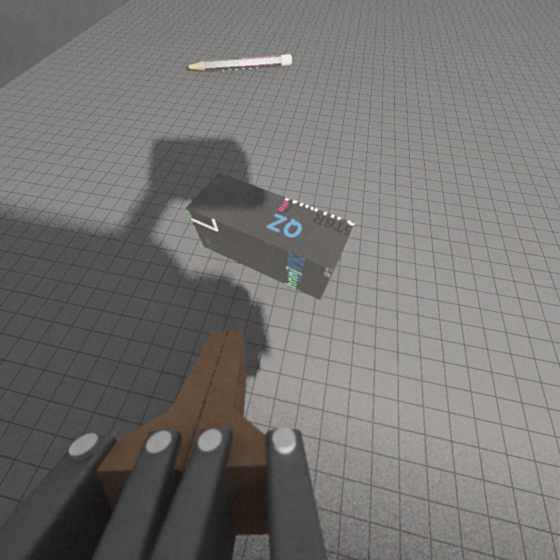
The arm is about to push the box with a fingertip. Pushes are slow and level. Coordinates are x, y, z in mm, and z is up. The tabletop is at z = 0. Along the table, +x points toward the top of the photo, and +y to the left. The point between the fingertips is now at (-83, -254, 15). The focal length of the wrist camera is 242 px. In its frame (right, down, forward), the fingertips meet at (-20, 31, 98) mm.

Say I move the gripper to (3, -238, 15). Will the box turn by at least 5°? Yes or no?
Yes

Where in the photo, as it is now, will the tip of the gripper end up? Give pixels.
(218, 199)

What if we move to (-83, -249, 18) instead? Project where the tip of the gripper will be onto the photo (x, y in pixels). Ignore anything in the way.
(218, 354)
